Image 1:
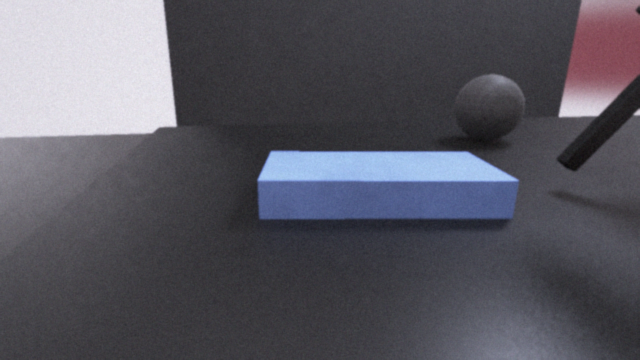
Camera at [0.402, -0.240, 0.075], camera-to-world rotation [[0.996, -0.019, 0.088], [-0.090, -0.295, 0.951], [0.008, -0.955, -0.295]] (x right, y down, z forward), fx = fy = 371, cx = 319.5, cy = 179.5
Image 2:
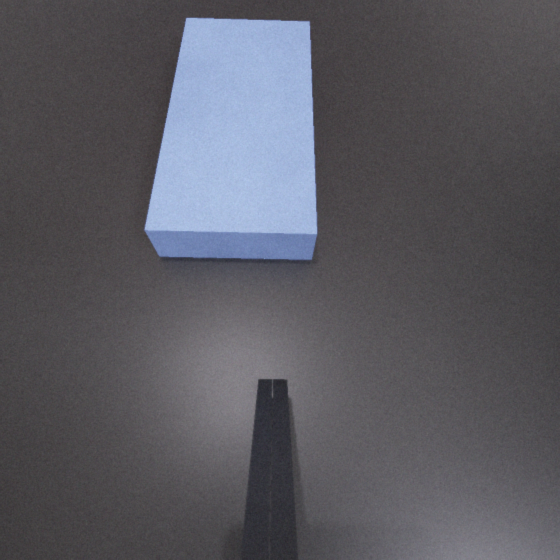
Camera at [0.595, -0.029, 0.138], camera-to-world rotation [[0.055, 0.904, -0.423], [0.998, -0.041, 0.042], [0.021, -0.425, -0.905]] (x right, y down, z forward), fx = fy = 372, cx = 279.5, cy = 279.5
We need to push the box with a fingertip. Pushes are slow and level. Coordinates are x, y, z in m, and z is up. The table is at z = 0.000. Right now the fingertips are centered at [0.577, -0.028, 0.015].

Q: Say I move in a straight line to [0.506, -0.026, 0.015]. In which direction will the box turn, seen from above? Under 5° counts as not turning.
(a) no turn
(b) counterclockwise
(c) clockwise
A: a
